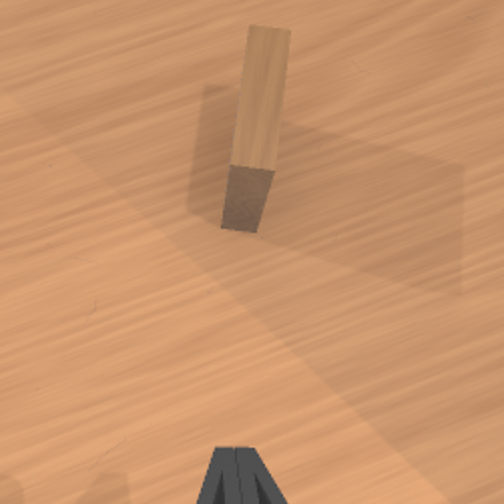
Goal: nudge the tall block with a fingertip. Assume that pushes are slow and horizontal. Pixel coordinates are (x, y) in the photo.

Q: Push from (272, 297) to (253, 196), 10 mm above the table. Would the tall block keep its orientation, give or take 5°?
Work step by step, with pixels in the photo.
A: In the photo, it goes mostly up.
The center of mass is at (253, 137). Projected to the push's height, it's at (247, 163).
The push's line passes through the center of mass.
Pushing up, through the center of mass, slides it with almost no turn.
Answer: Yes.
